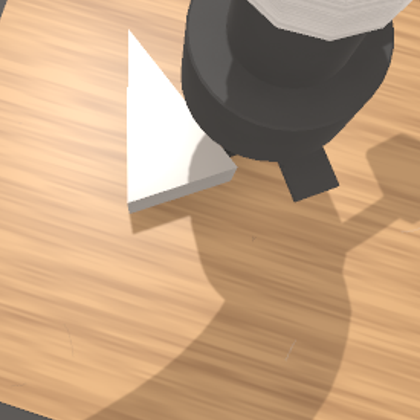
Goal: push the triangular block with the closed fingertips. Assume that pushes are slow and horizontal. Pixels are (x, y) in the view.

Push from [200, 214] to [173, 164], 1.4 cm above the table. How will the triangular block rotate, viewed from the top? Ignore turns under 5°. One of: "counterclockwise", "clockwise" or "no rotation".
no rotation

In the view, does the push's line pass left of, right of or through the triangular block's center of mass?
Through it

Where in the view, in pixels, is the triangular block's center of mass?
[163, 139]

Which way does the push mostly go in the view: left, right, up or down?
up
